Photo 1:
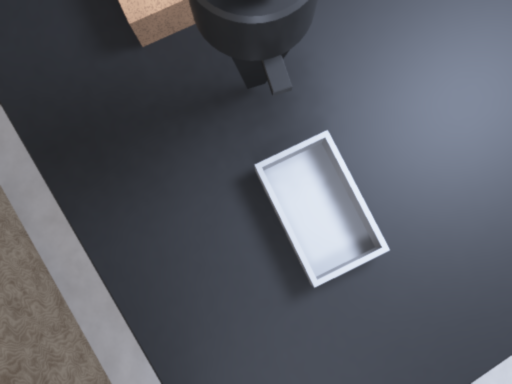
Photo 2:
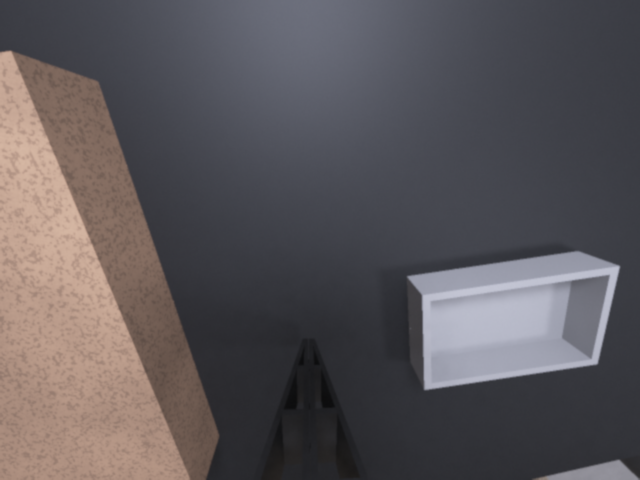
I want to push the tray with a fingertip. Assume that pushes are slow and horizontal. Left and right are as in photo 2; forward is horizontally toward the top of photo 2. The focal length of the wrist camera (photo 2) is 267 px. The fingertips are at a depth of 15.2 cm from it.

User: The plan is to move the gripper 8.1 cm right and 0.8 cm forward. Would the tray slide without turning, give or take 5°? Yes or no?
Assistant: Yes

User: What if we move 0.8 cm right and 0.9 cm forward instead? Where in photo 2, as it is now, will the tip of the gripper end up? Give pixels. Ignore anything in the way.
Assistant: [323, 334]
